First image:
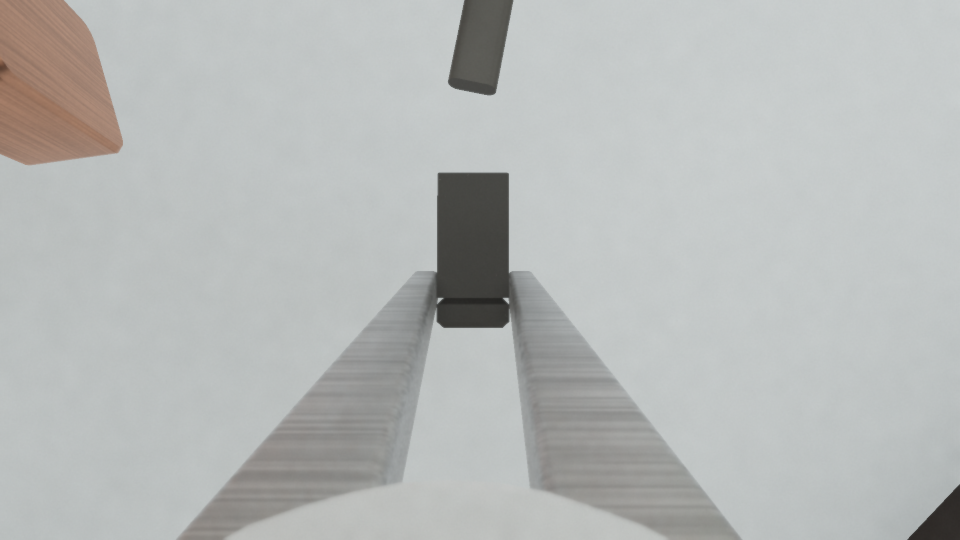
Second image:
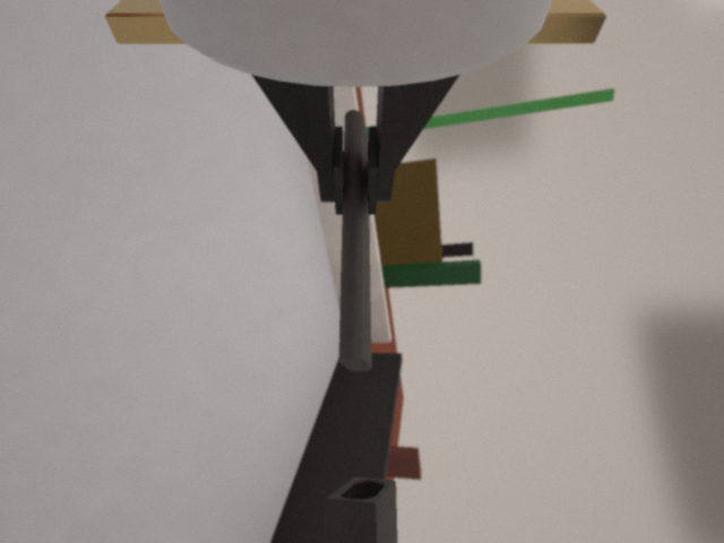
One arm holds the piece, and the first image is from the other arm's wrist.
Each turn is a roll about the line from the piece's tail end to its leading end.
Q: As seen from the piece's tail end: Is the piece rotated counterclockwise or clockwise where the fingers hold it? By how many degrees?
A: Clockwise, 15 degrees

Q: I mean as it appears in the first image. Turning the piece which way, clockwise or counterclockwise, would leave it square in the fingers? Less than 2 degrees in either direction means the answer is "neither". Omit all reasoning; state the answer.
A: Clockwise

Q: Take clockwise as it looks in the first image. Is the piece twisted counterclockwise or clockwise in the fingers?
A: Counterclockwise

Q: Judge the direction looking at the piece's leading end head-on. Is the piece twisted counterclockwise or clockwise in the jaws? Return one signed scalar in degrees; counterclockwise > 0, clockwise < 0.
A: 15
